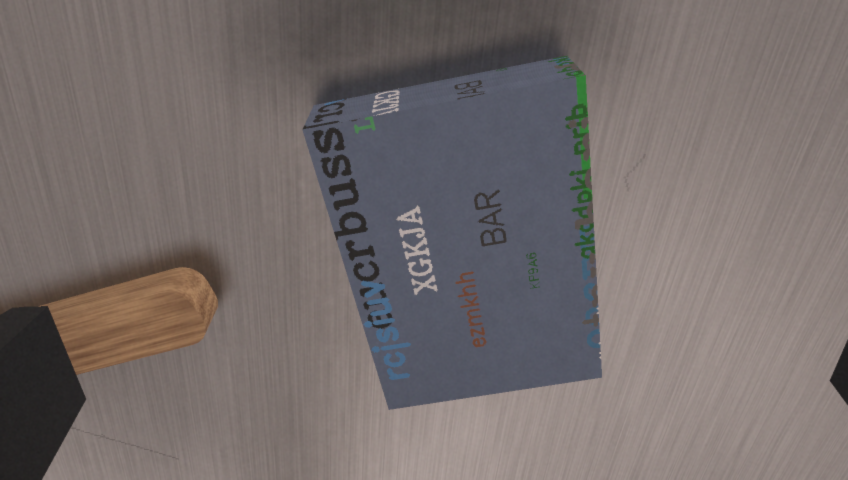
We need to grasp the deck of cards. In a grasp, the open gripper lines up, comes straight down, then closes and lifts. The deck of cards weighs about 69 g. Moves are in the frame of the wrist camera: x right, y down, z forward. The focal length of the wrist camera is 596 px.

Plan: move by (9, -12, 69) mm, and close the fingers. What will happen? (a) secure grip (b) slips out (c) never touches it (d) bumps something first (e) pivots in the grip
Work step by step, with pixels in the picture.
Open fingertips: (268, 252) and (691, 242)
Their height above the table: 10 mm
Way in: clear.
The fingers overlap it by 7 mm from their tips.
Width at the pads: 63 mm
Once gripped, the pads press on it about 10° from head-on.
Weight: about 69 g
Center of mass: (468, 251), 2 mm horizontally from the middle of where it's gripped
The pads can hold that.
Answer: a
